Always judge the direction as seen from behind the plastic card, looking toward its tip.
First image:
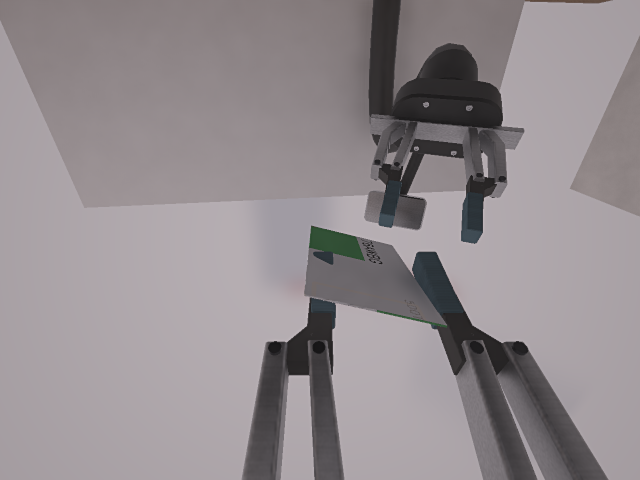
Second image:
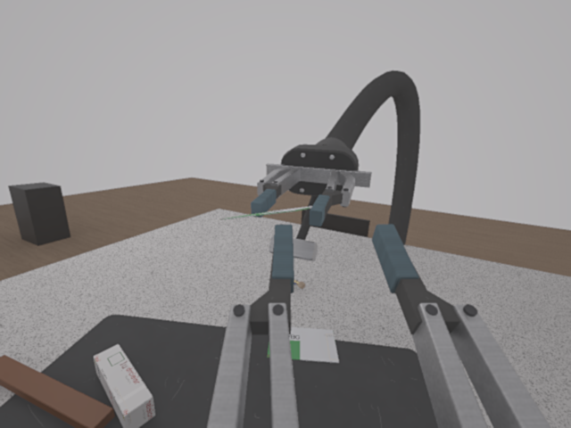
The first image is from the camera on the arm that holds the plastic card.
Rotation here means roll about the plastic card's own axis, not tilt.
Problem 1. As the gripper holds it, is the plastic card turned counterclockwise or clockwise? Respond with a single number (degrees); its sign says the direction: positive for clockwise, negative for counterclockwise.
14
